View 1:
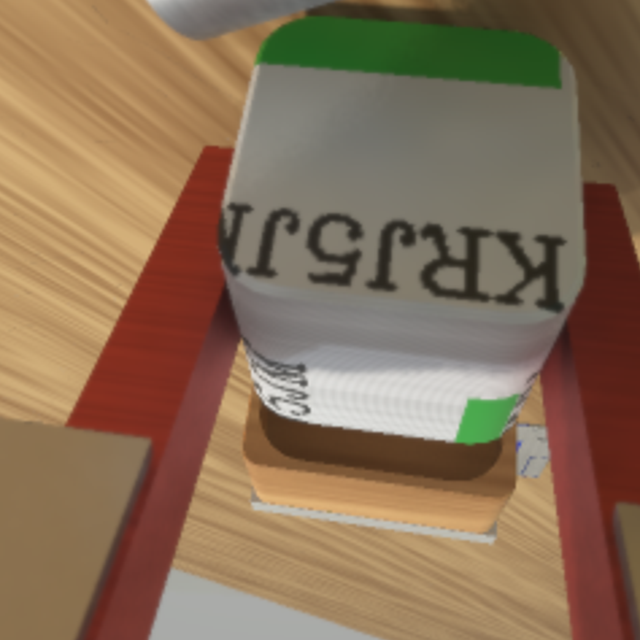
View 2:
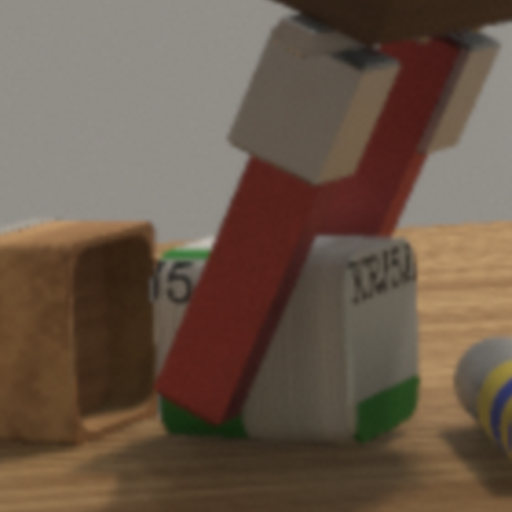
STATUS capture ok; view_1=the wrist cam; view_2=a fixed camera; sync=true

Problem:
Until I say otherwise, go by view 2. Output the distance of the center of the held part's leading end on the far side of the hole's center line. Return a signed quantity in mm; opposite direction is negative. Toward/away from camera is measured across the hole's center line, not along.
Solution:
-0.2
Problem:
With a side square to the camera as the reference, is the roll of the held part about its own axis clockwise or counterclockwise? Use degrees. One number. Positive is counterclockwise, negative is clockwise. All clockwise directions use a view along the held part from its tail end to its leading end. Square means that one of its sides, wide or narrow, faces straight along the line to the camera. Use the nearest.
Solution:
9
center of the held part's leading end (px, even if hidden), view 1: (391,304)
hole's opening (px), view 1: (386,349)
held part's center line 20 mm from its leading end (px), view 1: (396,250)
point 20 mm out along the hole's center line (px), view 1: (390,305)
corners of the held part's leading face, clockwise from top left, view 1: (290,188), (515,211), (515,445), (250,410)
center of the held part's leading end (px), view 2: (192,333)
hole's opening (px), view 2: (116,331)
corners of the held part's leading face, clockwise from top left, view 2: (150,258), (225,236), (231,404), (158,436)
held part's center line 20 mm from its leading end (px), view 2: (270,335)
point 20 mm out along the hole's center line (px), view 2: (191,333)
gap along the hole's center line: 20.4 mm
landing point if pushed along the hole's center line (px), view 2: (115,331)
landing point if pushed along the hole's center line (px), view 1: (387,349)
